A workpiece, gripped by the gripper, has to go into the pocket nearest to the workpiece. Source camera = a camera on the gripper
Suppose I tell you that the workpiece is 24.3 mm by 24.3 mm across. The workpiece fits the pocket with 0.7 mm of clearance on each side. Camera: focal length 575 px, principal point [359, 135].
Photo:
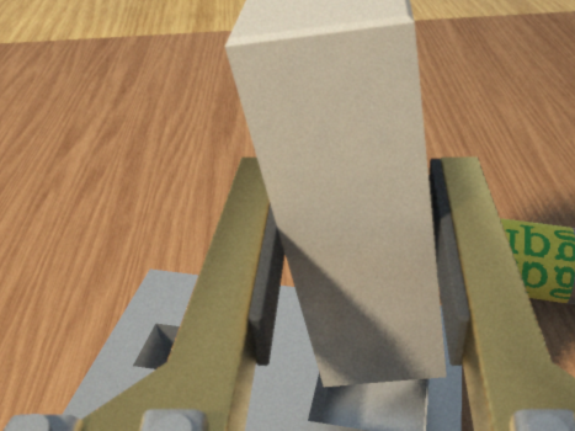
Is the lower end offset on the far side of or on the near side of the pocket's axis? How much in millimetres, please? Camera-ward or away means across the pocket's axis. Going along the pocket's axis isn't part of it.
Near side, 0.8 mm
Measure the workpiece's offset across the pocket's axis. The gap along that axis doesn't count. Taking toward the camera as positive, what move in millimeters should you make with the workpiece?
-0.8 mm
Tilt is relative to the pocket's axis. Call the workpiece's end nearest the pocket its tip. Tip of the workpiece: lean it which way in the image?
Left
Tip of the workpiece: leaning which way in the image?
Right
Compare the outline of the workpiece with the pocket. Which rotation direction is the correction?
Clockwise
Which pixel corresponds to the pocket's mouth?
[373, 376]
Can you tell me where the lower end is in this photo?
[382, 332]
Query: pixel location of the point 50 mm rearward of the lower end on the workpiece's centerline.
[348, 142]
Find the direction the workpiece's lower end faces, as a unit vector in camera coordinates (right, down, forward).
[0.14, 0.83, 0.55]
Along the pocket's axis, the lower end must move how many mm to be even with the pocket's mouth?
17.3 mm
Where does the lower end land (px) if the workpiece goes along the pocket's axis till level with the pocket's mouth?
[381, 379]
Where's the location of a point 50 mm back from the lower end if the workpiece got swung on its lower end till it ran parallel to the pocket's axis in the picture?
[389, 142]
